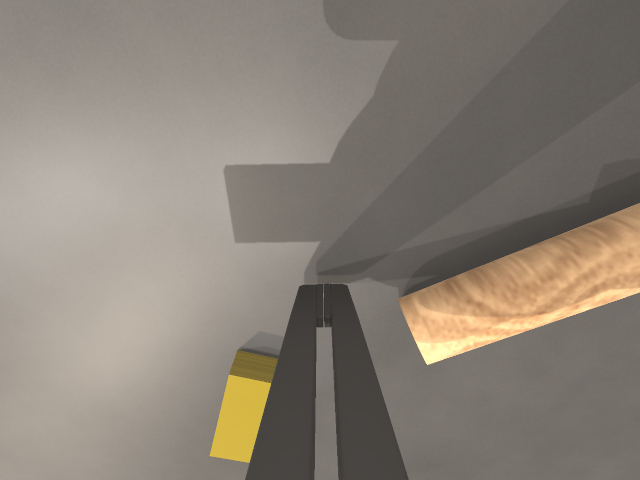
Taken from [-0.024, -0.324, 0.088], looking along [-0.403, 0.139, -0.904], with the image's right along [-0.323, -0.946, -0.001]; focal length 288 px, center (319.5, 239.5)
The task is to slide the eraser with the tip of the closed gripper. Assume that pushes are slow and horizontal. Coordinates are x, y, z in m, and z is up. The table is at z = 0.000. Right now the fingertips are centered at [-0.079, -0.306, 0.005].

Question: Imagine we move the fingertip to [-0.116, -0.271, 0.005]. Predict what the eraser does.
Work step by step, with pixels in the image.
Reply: The push goes from [323, 288] to [269, 379].
In the image, it goes mostly down.
The center of mass is at [247, 410].
The push's line passes through the center of mass.
Pushing down, through the center of mass, slides it with almost no turn.
Answer: It slides along with almost no turn.
